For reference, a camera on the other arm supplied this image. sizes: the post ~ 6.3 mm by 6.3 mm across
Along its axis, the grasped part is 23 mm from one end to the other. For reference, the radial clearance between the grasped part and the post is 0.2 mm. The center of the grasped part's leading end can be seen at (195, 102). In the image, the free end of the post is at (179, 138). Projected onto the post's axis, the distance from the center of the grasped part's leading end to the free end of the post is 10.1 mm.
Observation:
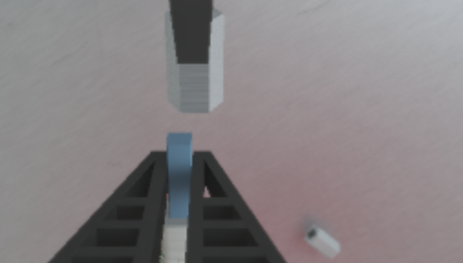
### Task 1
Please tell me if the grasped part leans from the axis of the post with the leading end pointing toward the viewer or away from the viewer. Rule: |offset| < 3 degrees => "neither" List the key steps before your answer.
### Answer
If it were straight, the grasped part would be seen about 63° from end-on
It's seen about 63° from end-on
Its rear end leans 63 - 63 = 0°
Answer: neither
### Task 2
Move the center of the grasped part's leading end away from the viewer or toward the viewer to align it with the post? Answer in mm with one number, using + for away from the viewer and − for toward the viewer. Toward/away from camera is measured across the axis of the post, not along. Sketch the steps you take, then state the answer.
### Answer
Leading end at (195, 102), post at (179, 138)
Gap along the axis ≈ 10.1 mm
Pushed straight on, it lands at (195, 137)
Its miss has a component of 0.7 px away from the viewer
Scale that way ≈ 2.01 px/mm
Offset = 0.7 / 2.01 = 0.3 mm
Answer: -0.3
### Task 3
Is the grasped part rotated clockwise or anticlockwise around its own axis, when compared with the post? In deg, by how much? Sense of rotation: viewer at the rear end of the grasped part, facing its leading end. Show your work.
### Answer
Across its leading end, its midline runs from (169, 102) to (221, 102)
Matched to the post, that would run from (169, 102) to (221, 102)
So it's rolled about 0°
Answer: 0 degrees
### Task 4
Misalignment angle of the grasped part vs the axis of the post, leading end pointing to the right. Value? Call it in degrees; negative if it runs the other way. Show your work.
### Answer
Leading end at (195, 102)
10 mm back along its center line: (194, 64)
If it were straight, that would be at (194, 64)
The difference has a component of 0.0 px to the right
At about 4.21 px/mm, that's 0.0 / 4.21 = 0.0 mm
Its rear end leans asin(0.0 / 10) = 0° that way
Answer: 0
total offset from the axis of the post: 4.3 mm
